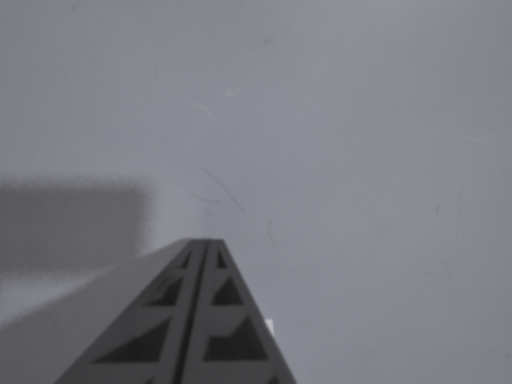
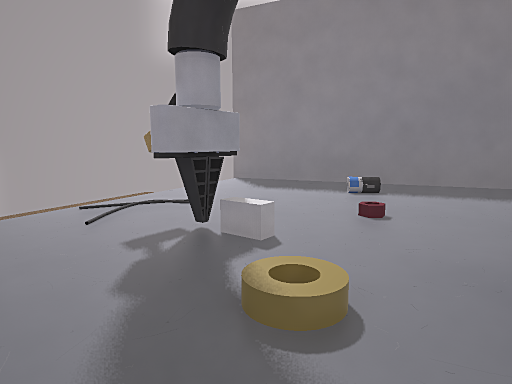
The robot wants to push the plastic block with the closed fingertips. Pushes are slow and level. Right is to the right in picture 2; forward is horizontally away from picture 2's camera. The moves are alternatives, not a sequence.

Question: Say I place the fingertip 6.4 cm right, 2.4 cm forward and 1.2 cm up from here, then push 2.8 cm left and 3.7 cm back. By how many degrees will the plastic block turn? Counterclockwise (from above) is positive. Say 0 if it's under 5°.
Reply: 30

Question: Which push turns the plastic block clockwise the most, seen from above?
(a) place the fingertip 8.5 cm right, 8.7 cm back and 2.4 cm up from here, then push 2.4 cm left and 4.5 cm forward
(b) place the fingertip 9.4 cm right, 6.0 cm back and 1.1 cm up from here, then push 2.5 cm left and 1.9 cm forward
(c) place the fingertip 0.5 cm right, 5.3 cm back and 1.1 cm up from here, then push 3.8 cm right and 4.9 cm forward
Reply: (c)
